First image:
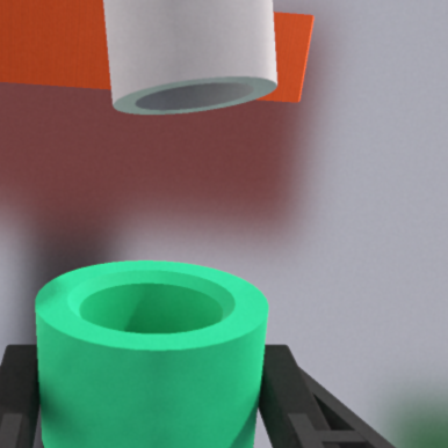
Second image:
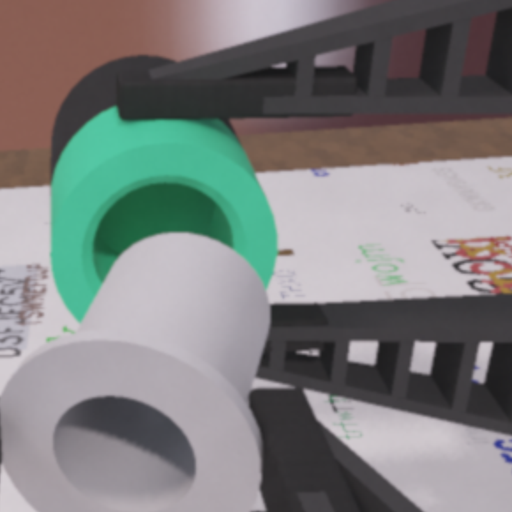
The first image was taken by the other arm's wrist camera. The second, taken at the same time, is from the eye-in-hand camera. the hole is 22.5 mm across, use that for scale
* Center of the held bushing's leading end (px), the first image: x=193, y=97
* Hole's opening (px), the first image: x=151, y=298
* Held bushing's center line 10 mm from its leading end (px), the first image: x=188, y=20
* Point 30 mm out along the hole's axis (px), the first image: x=156, y=95
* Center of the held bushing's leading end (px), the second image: x=185, y=309
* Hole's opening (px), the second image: x=163, y=254
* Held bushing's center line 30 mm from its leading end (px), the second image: x=126, y=448
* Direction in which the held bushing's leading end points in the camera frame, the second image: [0.30, -0.58, 0.76]
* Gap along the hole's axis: 30 mm
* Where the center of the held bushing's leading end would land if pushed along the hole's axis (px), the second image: x=165, y=224
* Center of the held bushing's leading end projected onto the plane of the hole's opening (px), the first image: x=183, y=298
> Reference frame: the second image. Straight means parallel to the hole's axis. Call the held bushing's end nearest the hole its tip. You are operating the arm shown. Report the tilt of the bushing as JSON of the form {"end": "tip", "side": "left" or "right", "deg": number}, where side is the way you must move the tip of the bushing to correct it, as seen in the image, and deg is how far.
{"end": "tip", "side": "left", "deg": 19}
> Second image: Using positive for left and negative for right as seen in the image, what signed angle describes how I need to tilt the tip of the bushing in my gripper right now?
19°
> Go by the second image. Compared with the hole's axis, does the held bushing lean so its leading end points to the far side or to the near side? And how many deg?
Near side, 1°
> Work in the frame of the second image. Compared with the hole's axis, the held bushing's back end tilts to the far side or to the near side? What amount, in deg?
Far side, 1°
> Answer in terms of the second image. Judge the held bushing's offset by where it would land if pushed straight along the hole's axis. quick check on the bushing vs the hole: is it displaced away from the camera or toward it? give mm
toward the camera, 5 mm
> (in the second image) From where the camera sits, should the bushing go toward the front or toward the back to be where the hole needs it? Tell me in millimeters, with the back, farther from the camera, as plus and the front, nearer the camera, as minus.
+5 mm
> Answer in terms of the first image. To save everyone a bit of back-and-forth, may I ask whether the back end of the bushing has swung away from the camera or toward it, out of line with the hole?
Away
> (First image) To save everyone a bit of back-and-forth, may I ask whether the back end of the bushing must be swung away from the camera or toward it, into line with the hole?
Toward
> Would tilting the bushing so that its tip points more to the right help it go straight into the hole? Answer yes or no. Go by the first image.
no
